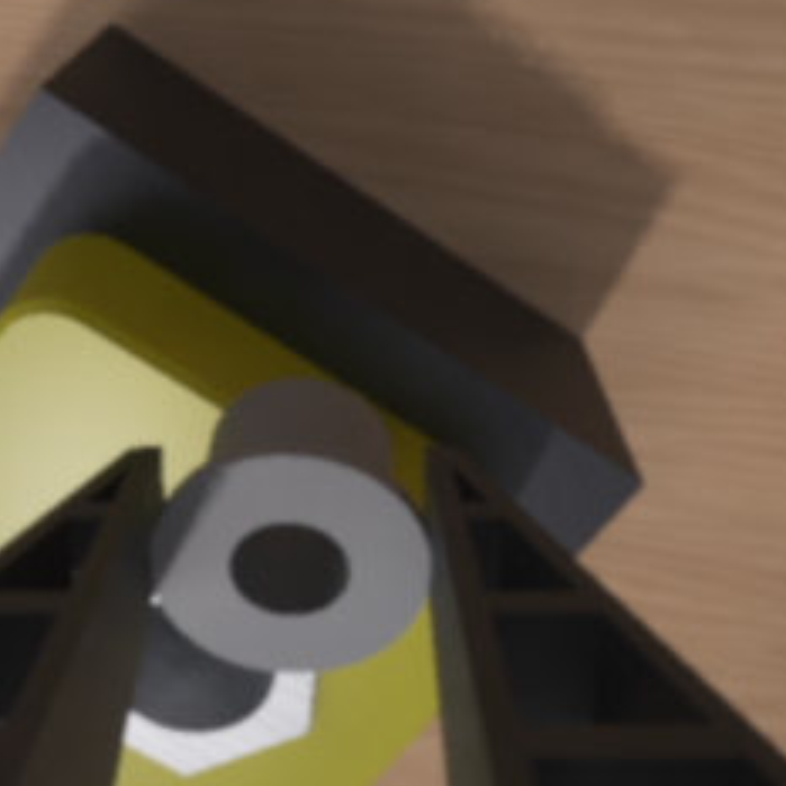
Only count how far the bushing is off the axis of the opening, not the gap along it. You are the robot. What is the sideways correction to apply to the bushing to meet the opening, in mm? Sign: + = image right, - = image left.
-8.7 mm
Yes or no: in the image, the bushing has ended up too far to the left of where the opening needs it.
No
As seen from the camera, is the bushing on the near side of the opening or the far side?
near
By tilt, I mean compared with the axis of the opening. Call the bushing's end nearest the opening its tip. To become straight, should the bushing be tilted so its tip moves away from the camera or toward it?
It should be tilted so its tip moves away from the camera.
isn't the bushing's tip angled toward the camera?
yes
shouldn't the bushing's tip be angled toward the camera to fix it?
no
